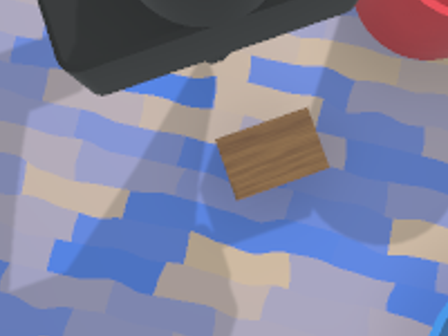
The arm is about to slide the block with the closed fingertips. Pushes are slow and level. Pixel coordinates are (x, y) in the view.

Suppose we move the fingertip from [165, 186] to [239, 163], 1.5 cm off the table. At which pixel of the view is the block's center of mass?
[271, 154]

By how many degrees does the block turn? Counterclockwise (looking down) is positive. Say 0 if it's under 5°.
0
